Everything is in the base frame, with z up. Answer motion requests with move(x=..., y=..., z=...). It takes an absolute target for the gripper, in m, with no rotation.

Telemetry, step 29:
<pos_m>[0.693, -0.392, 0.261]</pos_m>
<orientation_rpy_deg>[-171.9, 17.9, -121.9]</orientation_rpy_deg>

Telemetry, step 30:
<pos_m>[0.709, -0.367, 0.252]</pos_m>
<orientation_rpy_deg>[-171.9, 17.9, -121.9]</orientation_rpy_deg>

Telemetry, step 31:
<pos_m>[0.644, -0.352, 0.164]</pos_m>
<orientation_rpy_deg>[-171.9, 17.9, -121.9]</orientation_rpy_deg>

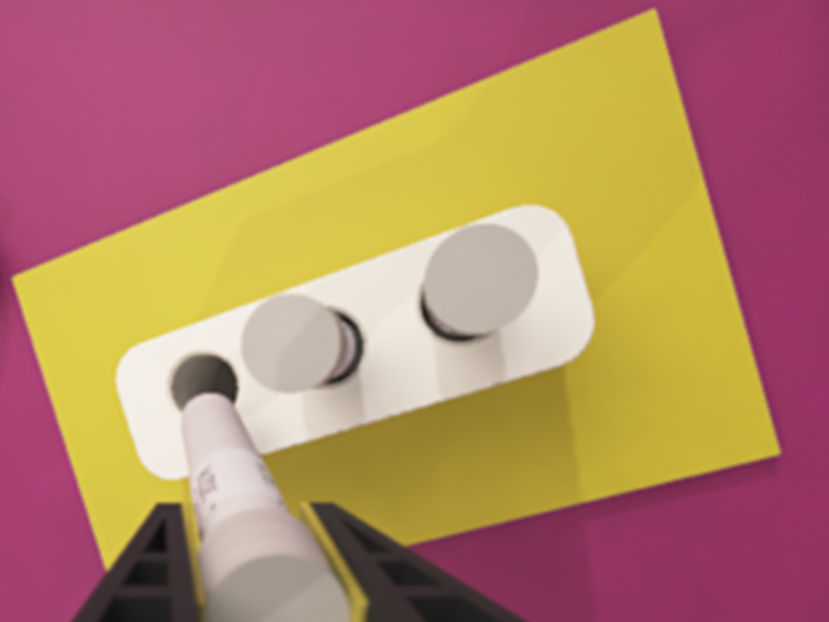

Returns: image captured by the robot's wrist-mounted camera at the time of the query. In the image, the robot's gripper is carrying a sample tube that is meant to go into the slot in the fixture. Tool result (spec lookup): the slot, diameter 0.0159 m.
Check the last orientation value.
[-171.9, 17.9, -121.9]
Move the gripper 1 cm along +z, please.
move(x=0.644, y=-0.352, z=0.174)
